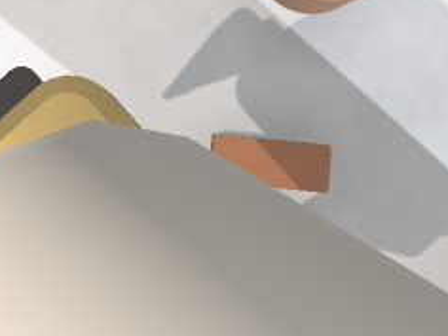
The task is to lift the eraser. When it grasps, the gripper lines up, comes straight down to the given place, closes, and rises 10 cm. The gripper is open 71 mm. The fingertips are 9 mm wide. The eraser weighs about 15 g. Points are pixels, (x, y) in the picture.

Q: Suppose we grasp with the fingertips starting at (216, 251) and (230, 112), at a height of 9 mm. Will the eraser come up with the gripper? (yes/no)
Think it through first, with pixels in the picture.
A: Way in: clear.
The fingers overlap it by 4 mm from their tips.
Width at the pads: 25 mm
Once gripped, the pads press on it about 5° from head-on.
Weight: about 15 g
Center of mass: (268, 162), 23 mm horizontally from the middle of where it's gripped
The pads can hold that.
Answer: yes
